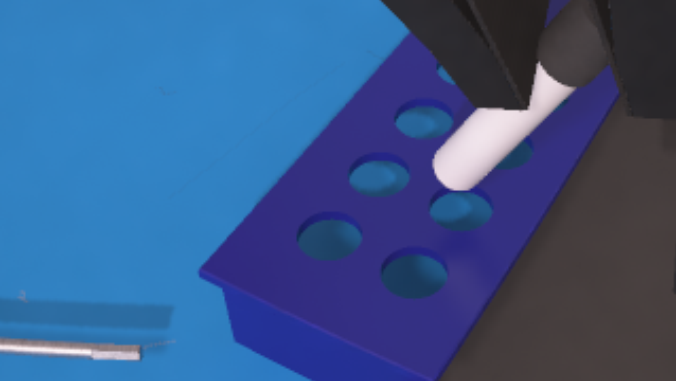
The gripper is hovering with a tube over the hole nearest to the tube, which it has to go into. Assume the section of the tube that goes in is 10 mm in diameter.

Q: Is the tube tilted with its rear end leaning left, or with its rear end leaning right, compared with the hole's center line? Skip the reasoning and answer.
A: right
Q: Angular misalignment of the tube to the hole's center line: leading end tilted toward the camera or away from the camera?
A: away
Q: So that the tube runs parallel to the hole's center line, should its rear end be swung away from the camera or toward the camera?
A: away
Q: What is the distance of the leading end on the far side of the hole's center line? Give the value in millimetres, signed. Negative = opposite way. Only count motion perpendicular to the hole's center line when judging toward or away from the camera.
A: -0.5
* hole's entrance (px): (461, 206)
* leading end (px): (454, 170)
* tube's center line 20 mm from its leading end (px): (504, 119)
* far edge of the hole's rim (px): (461, 183)
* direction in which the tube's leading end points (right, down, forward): [-0.42, 0.59, 0.69]
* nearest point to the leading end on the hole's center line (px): (461, 168)
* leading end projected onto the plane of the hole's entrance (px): (453, 208)
